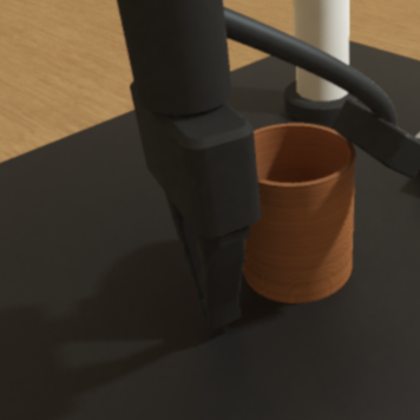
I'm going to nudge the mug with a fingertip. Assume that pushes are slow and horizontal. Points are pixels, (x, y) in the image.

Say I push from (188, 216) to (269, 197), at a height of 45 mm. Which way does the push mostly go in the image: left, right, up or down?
right

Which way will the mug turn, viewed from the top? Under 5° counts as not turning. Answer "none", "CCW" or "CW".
CW
